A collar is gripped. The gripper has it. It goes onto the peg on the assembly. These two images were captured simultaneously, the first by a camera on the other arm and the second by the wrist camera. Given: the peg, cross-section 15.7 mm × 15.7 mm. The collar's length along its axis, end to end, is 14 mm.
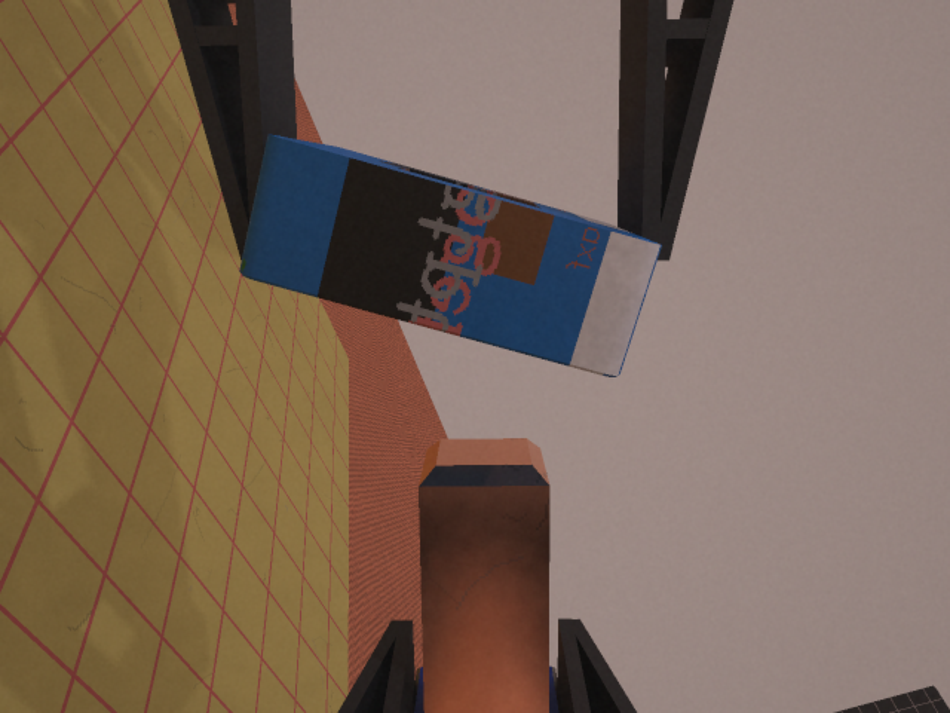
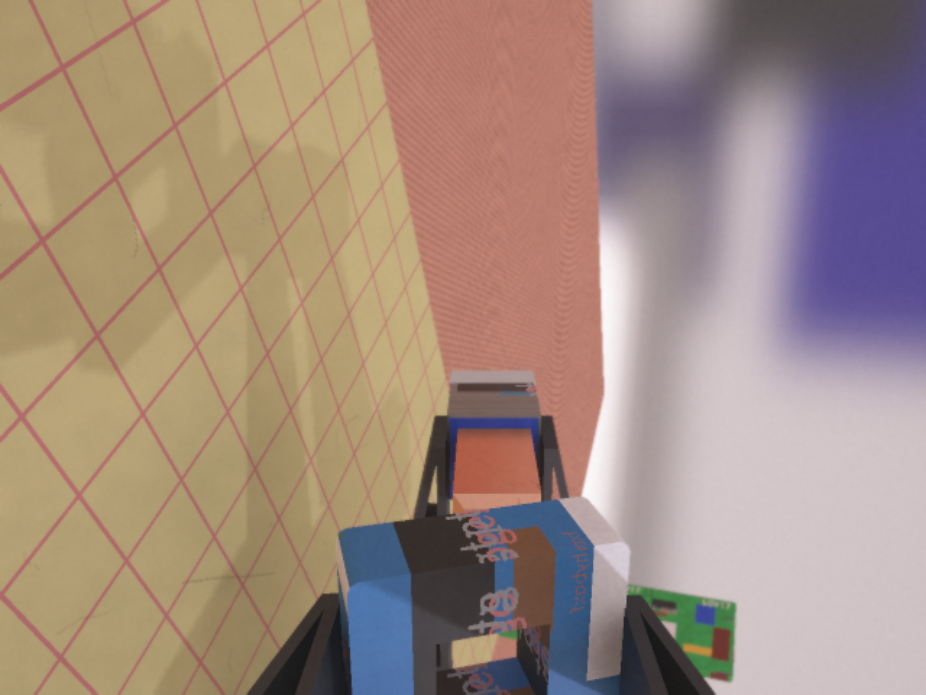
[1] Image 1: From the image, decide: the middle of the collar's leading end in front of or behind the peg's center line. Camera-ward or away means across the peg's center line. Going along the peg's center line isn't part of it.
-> In front
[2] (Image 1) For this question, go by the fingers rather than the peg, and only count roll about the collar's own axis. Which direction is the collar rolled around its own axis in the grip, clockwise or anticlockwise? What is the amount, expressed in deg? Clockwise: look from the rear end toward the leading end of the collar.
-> 0°
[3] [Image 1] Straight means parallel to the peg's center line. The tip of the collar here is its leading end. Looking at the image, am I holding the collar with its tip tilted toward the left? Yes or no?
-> Yes
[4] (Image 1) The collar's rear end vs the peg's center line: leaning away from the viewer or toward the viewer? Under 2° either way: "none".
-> Toward
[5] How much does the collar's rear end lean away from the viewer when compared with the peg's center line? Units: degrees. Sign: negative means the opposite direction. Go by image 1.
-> -3
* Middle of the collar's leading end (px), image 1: (440, 298)
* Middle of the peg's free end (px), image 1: (483, 451)
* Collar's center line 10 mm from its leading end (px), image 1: (462, 217)
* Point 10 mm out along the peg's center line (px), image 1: (482, 374)
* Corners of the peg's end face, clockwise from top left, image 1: (440, 439), (526, 438), (532, 464), (435, 465)
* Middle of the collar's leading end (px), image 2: (467, 622)
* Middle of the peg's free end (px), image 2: (497, 539)
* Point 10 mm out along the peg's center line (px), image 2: (498, 569)
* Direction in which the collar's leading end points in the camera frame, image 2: [-0.26, -0.30, 0.92]
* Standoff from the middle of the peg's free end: 20.0 mm
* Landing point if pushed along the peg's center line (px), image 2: (469, 555)
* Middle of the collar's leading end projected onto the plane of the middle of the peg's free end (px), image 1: (444, 459)
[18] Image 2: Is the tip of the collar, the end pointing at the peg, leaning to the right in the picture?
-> No
